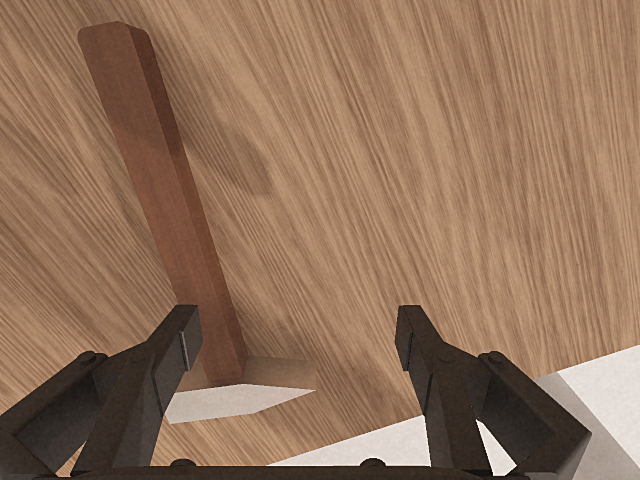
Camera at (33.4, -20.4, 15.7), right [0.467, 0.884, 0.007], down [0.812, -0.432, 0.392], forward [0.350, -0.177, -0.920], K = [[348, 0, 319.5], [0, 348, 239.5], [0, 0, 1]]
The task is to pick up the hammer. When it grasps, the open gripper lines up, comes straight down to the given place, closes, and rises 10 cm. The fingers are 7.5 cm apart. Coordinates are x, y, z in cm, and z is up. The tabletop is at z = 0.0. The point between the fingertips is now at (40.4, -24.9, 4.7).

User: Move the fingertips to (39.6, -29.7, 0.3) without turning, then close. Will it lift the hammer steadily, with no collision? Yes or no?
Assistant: Yes
